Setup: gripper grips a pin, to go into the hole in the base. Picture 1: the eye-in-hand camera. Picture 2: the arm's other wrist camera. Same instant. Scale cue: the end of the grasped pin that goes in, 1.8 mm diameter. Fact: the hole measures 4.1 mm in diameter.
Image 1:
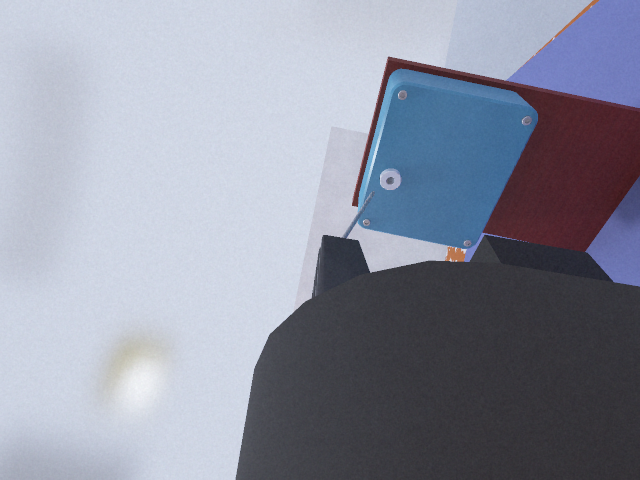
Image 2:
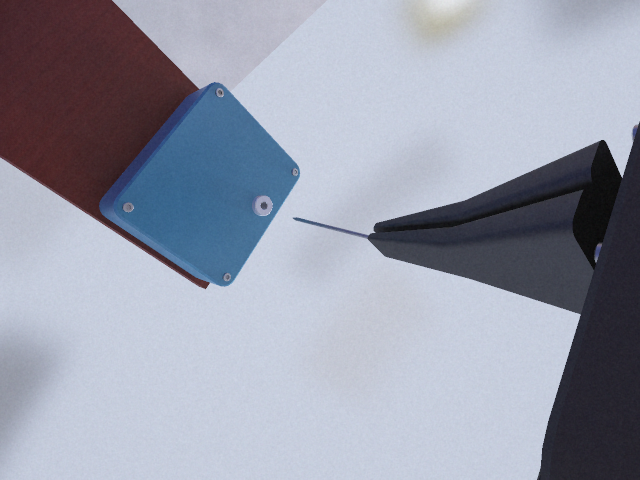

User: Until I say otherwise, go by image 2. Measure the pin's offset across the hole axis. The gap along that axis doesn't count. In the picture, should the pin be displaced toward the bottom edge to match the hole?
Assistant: No

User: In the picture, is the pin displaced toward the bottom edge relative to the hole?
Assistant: Yes

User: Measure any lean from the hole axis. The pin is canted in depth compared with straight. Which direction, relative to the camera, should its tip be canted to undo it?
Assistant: Away from the camera

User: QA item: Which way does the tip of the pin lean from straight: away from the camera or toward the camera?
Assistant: The tip leans 12° toward the camera.

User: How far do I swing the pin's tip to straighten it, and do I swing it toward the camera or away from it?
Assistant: 12°, away from the camera

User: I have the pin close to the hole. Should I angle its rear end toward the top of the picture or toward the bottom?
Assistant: Top

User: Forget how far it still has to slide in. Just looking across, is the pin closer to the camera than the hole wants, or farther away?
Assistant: farther away

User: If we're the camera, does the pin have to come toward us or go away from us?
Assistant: toward us

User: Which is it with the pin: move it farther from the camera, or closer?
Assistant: Move it closer to the camera, 6.1 mm.
